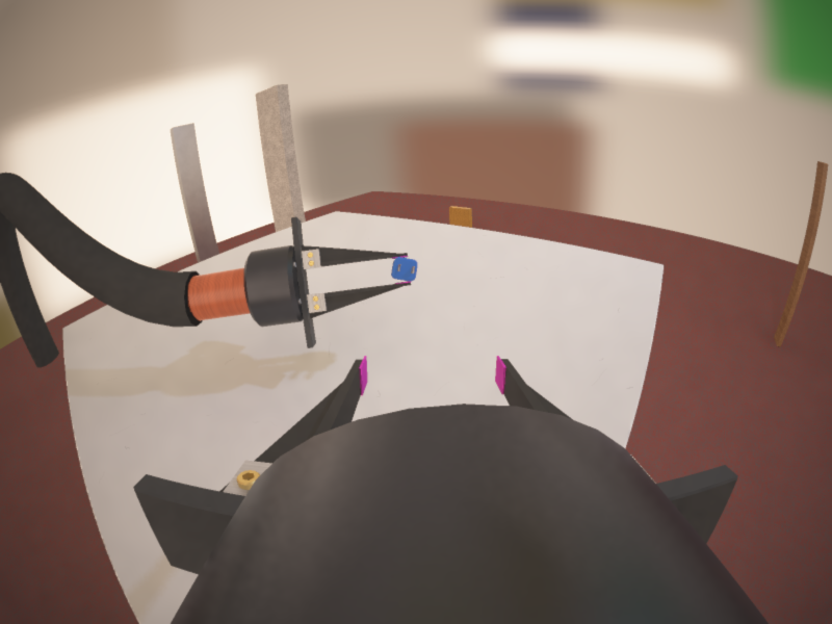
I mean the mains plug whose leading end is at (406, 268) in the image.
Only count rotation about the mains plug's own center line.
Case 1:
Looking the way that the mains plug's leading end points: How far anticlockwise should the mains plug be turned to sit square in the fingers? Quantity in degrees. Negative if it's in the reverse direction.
-16
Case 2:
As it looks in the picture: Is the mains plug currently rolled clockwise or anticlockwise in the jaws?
Clockwise
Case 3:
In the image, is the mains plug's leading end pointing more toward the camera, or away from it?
Toward
